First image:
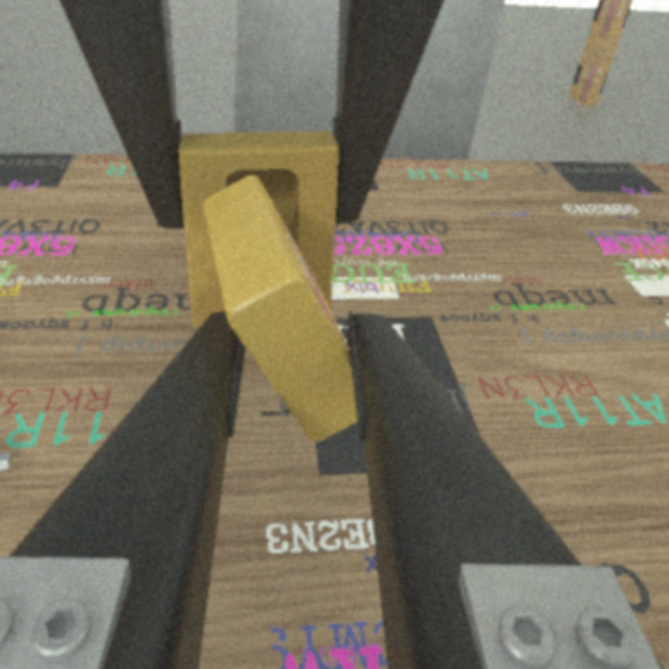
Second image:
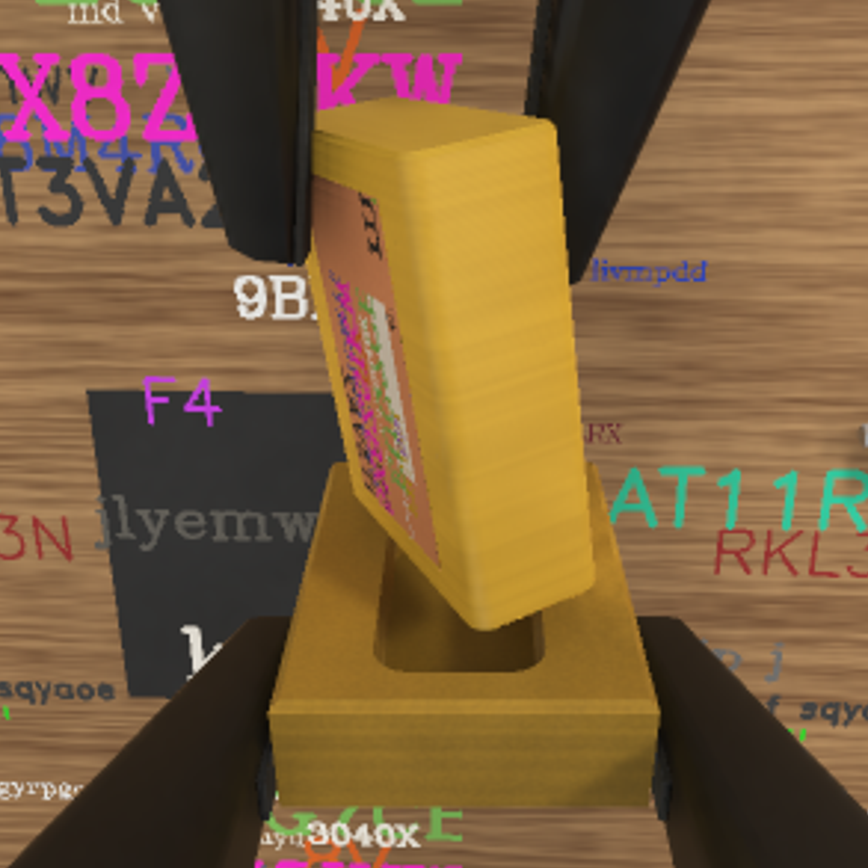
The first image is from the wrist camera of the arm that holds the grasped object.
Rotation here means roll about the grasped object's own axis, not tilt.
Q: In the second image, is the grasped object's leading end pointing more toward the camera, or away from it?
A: away

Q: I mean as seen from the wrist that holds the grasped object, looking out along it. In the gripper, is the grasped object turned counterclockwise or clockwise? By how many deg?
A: counterclockwise, 26°

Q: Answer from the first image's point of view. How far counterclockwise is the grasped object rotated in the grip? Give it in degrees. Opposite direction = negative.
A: 26
